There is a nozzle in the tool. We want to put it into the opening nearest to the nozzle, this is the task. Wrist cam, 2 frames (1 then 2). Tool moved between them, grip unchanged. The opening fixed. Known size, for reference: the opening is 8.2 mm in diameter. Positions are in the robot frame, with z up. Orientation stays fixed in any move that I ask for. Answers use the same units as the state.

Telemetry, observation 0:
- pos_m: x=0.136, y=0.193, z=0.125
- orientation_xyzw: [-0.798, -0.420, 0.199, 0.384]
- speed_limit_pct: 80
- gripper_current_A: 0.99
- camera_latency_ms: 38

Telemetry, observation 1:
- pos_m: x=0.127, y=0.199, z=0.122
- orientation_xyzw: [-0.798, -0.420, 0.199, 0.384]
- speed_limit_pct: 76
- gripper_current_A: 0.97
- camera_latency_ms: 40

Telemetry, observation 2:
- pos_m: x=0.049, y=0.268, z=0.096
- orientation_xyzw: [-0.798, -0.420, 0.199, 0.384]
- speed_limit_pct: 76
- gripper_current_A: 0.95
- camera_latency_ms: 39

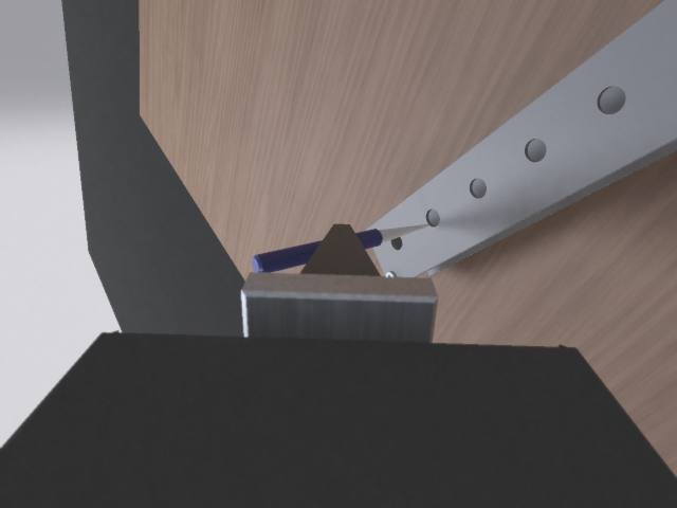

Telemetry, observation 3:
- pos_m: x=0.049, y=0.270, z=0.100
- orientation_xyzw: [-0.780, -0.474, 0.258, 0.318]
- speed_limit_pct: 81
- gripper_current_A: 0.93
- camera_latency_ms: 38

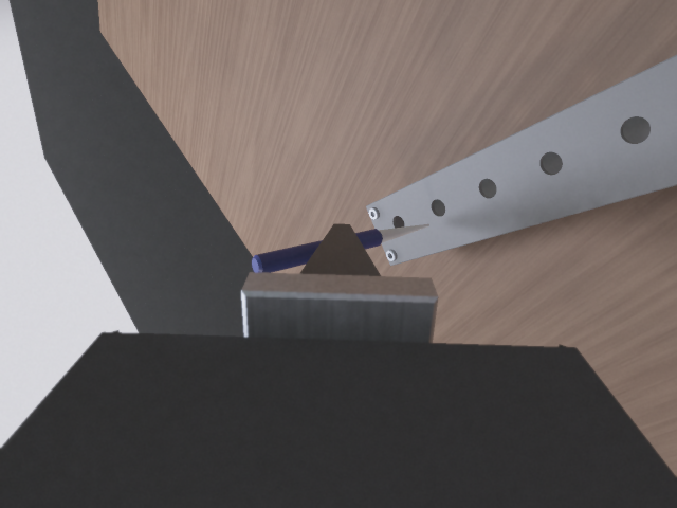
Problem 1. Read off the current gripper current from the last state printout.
0.93 A
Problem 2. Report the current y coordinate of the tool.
0.270 m
